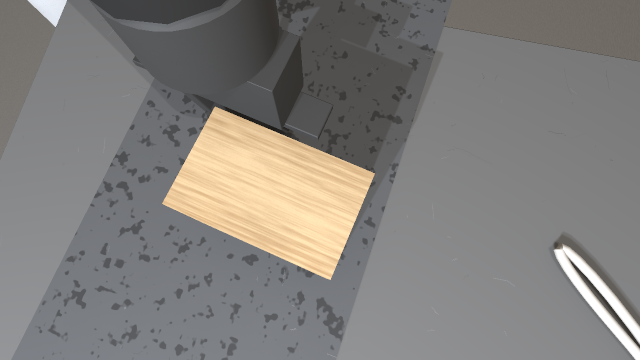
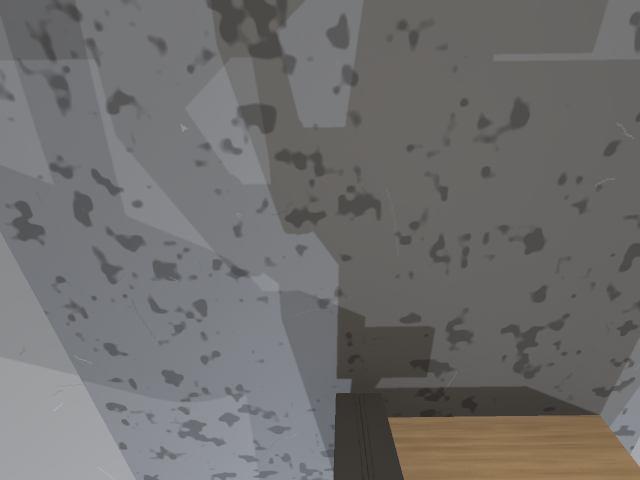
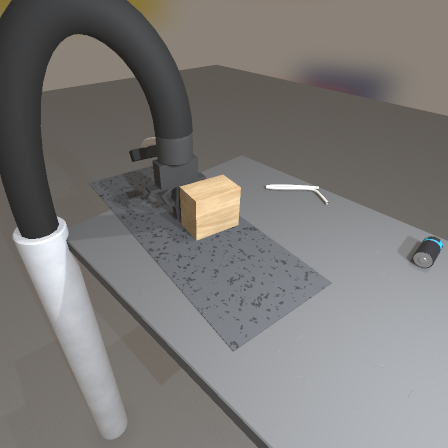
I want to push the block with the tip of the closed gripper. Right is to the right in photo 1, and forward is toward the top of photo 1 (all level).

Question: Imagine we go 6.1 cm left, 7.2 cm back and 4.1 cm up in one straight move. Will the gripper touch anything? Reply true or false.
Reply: true
